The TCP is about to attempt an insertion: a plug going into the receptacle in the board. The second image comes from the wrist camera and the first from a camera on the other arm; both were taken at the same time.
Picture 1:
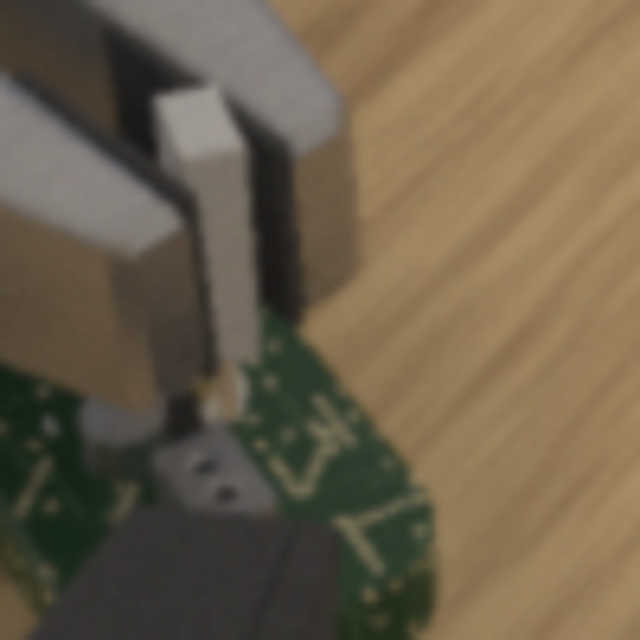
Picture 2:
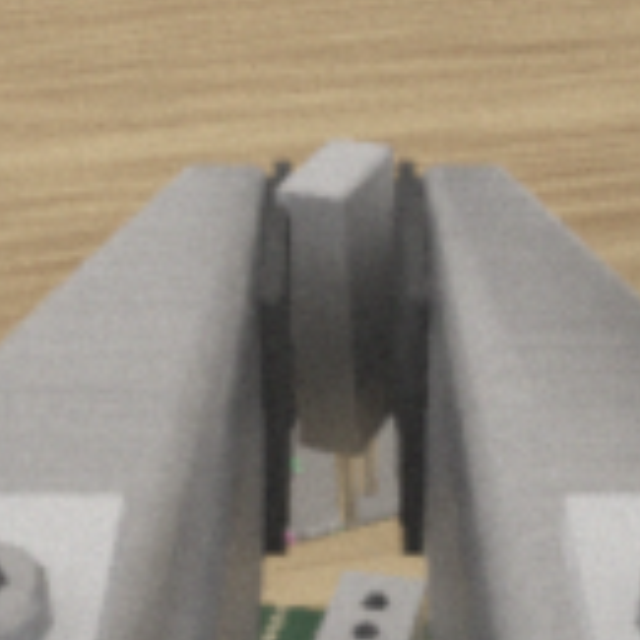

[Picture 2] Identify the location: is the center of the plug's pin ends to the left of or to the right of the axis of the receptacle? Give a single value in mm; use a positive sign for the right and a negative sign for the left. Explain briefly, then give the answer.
Tip at (359, 504), receptacle at (370, 615)
Gap along the axis ≈ 8.9 mm
Pushed straight in, it lands at (361, 603)
Its miss has a component of 8.5 px to the left
Scale that way ≈ 13.57 px/mm
Offset = 8.5 / 13.57 = 0.6 mm
Final answer: -0.6
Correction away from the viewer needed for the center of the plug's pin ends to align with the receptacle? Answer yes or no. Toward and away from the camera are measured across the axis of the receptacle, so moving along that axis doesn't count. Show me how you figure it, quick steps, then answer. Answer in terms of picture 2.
Picture 2: tip at (359, 504), receptacle at (370, 615)
Picture 1: tip at (223, 400), receptacle at (214, 477)
Let g be the gap along the axis, d the offset away from picture 2's camera, and s the offset to the right in picture 2
s ≈ -0.6 mm
In picture 2 it looks 7.9 mm out along the axis: 0.78 g + 0.63 d = 7.9
In picture 1 it looks 5.8 mm out along the axis: 0.71 g - 0.58 d - 0.4 s = 5.8
Solving: g = 9.0 mm, d = 1.4 mm
Final answer: no
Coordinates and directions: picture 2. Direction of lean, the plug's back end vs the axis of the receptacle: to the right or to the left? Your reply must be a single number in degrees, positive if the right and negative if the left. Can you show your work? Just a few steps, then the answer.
Tip at (359, 504)
20 mm back along its center line: (341, 253)
If it were straight, that would be at (352, 250)
The difference has a component of 10.8 px to the left
At about 15.45 px/mm, that's 10.8 / 15.45 = 0.7 mm
Its back end leans asin(0.7 / 20) = 2° that way, so its tip points to the right
Final answer: -2
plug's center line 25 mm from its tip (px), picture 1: (200, 134)
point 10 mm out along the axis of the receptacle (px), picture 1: (203, 384)
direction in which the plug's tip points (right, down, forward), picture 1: [-0.02, 0.77, 0.64]
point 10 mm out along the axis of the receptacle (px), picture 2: (368, 503)
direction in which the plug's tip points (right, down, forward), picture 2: [0.06, 0.86, 0.50]
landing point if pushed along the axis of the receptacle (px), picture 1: (233, 482)
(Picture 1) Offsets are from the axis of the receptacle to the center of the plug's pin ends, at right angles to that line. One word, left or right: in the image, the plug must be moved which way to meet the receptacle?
left
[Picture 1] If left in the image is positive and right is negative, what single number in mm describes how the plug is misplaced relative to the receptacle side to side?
-1.4 mm
